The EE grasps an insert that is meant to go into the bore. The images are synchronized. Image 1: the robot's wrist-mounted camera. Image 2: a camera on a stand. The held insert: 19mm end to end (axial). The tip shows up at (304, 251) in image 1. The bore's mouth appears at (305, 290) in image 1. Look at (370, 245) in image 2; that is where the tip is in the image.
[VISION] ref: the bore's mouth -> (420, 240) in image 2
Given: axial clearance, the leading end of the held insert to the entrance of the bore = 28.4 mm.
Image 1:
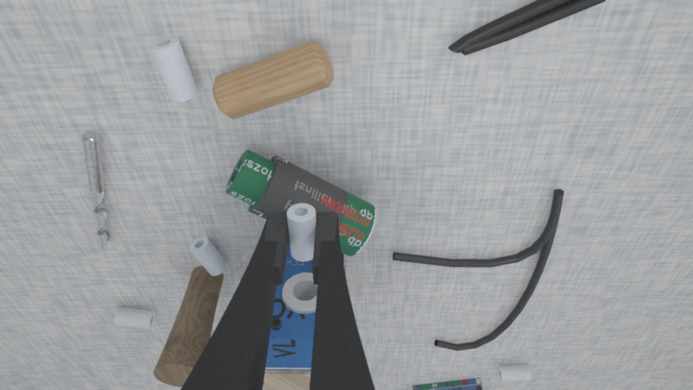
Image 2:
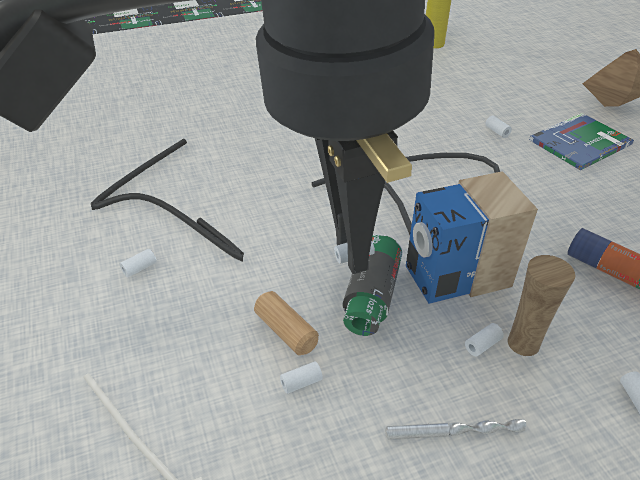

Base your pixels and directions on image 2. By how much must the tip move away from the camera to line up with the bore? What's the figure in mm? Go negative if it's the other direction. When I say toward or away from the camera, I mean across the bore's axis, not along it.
+1.9
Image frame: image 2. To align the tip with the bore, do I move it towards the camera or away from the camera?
Away
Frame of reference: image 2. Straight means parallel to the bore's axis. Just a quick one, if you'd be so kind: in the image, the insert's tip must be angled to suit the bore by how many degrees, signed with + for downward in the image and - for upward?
+4°
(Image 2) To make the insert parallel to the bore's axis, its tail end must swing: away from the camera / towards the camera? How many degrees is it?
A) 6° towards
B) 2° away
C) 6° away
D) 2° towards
D
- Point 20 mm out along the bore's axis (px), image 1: (303, 259)
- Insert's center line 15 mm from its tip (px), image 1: (301, 220)
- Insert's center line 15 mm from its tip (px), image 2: (344, 253)
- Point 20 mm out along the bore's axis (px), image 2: (385, 247)
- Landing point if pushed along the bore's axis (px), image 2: (420, 234)
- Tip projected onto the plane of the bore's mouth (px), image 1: (307, 297)
